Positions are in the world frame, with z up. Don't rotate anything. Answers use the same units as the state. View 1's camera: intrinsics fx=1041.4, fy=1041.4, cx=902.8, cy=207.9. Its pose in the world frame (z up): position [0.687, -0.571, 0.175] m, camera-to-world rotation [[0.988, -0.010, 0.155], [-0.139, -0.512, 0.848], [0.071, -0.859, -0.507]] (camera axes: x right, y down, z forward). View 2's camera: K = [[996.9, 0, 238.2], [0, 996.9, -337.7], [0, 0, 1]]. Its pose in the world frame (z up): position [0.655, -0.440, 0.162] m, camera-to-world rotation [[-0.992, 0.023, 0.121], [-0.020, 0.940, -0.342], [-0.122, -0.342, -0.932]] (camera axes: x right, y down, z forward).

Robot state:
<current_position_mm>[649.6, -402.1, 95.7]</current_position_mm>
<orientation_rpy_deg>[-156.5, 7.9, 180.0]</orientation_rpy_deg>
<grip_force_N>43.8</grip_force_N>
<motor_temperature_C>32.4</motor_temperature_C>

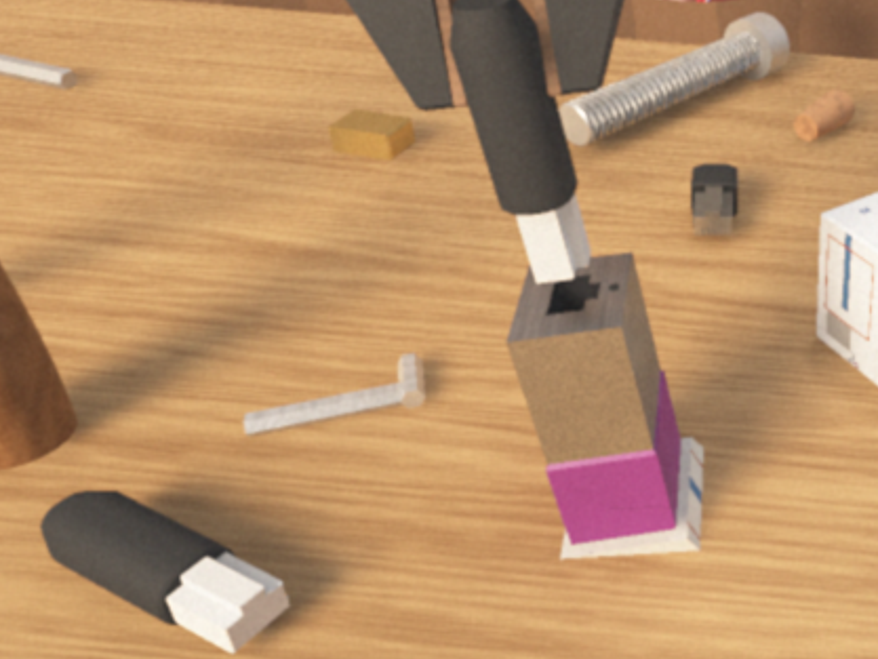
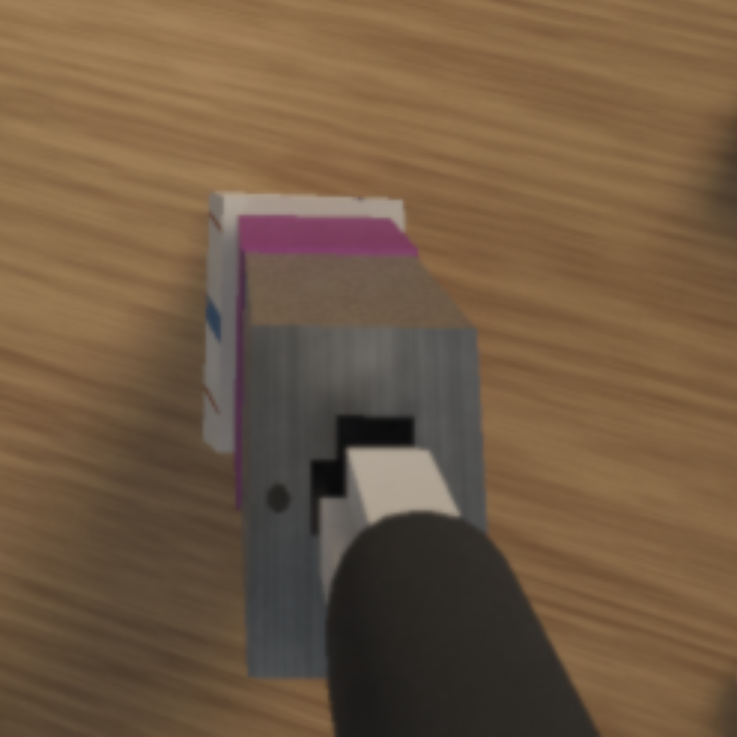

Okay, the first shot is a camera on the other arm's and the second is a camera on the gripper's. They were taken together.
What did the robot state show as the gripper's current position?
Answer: [649.6, -402.1, 95.7]
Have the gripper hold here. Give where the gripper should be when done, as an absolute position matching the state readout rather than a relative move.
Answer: [649.6, -402.1, 95.7]
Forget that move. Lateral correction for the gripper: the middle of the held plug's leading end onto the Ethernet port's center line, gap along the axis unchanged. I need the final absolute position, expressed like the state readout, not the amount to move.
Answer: [649.6, -401.9, 95.7]
